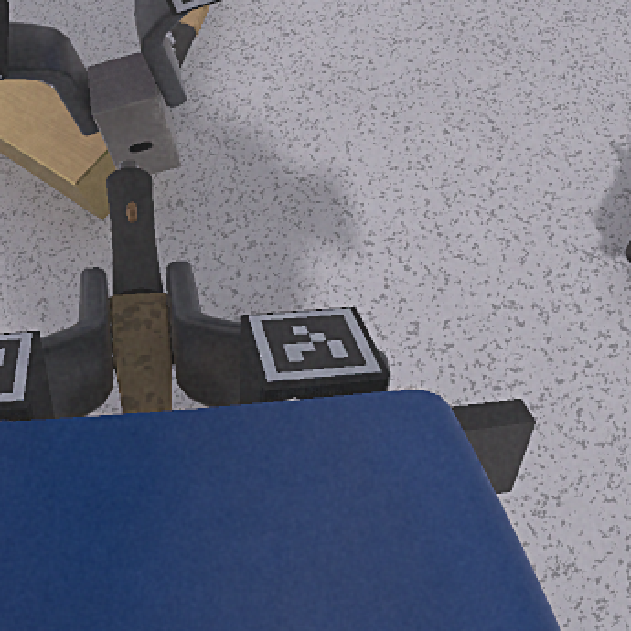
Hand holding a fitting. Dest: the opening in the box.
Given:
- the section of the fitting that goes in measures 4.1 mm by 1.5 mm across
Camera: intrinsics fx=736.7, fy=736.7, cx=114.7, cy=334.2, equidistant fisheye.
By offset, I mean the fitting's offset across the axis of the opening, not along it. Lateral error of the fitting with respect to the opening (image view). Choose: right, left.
Left

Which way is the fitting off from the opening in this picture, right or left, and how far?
Left, 3.2 mm

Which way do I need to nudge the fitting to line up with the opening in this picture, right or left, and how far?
Right, 3.2 mm

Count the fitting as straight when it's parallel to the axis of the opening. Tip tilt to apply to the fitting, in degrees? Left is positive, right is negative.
+2.3°

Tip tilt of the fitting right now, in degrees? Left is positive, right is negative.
-2.3°

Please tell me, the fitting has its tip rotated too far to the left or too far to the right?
Too far to the right.
